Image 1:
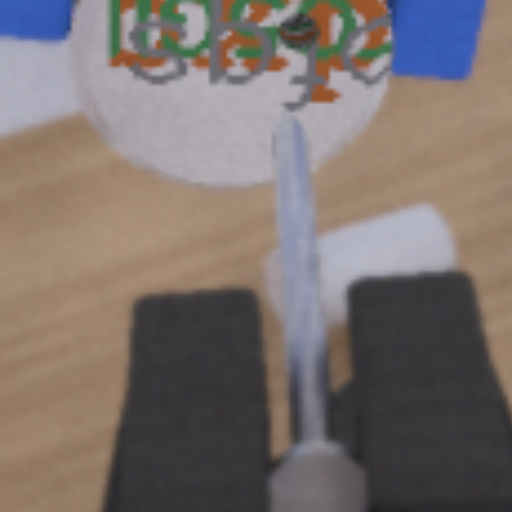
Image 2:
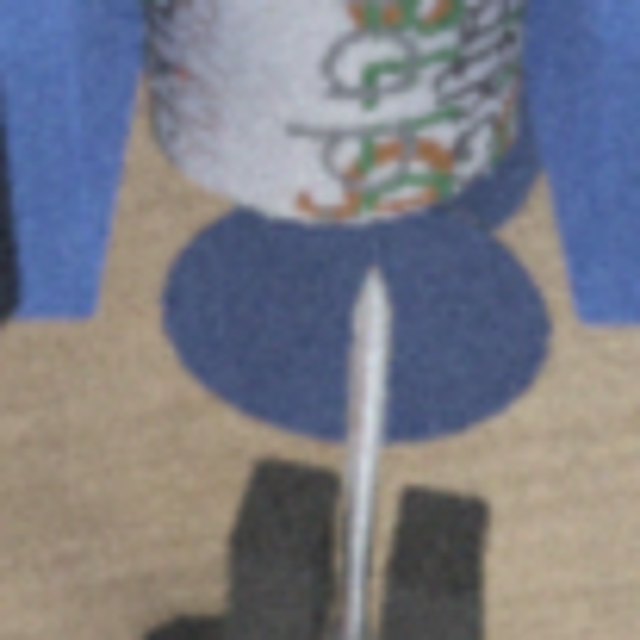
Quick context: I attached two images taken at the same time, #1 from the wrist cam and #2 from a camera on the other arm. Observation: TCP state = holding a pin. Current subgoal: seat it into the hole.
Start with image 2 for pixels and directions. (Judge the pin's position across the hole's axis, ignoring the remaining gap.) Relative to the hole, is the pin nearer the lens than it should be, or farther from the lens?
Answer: Farther
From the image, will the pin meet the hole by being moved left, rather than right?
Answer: No
